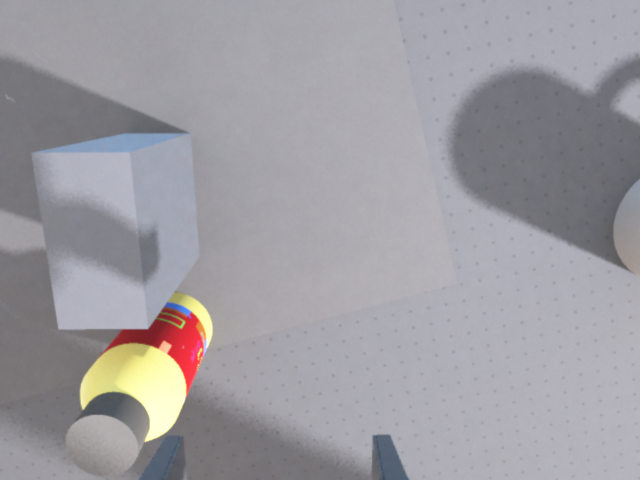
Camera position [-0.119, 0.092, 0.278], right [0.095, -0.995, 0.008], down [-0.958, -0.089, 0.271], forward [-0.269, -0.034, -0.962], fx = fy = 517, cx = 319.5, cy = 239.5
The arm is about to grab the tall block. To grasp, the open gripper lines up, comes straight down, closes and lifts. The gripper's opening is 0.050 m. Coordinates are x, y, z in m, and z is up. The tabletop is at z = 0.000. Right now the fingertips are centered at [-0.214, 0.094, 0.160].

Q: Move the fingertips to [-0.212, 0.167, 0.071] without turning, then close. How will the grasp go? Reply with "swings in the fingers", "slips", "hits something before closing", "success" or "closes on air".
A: success
